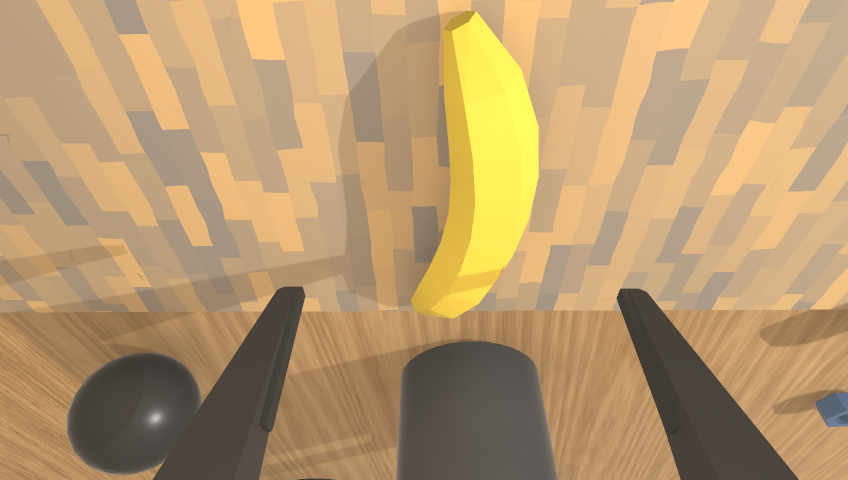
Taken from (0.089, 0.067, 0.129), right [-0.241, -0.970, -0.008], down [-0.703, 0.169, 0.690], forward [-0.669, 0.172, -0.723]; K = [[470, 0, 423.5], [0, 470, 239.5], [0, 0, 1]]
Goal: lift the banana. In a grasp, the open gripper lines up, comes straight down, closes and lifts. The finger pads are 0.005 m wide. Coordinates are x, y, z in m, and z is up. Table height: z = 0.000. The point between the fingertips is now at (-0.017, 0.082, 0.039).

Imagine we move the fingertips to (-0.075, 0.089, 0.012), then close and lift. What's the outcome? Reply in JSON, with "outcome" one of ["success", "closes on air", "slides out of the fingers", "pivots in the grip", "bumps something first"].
{"outcome": "closes on air"}
